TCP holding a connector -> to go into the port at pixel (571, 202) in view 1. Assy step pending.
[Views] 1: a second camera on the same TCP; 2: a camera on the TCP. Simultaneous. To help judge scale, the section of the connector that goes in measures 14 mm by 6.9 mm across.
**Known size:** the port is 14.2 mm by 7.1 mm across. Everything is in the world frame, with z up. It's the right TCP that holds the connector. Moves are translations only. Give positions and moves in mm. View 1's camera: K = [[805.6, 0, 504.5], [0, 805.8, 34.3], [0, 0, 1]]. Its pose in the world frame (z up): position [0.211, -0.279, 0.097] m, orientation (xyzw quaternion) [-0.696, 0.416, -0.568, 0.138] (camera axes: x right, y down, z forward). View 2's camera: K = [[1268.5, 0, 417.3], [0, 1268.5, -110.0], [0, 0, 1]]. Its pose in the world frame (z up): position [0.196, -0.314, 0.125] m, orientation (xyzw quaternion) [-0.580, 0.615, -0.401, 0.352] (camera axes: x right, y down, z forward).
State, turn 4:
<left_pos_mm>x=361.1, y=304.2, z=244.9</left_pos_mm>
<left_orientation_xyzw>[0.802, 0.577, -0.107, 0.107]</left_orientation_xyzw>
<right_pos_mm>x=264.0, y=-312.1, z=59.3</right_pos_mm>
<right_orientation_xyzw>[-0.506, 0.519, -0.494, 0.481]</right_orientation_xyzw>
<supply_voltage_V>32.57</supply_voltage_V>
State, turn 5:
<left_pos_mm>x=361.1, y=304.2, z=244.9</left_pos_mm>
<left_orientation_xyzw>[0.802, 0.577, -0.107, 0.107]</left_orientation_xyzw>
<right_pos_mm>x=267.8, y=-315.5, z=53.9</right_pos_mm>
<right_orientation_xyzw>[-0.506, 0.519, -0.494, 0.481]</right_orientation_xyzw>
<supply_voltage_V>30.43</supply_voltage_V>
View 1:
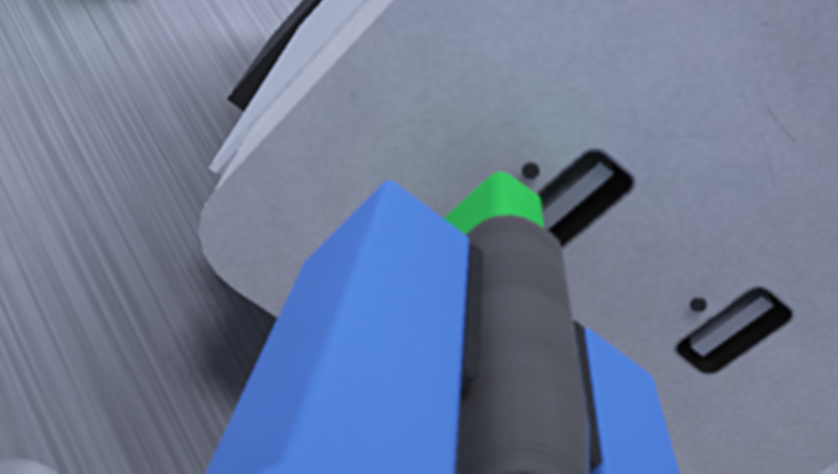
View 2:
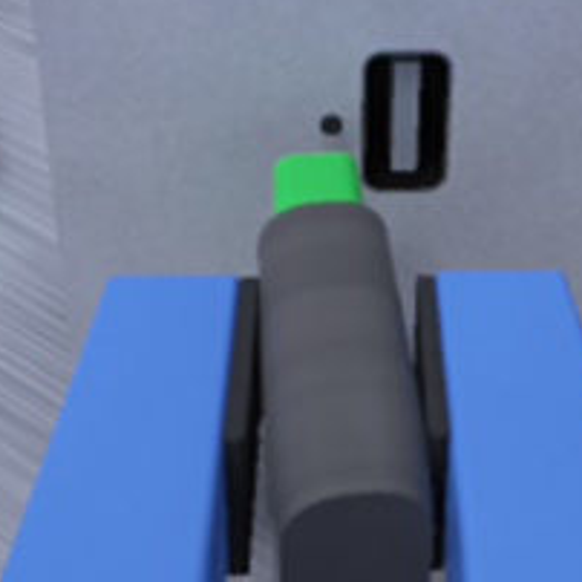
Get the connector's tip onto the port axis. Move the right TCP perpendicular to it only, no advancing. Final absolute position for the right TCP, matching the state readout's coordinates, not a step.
x=267.6, y=-323.2, z=60.7
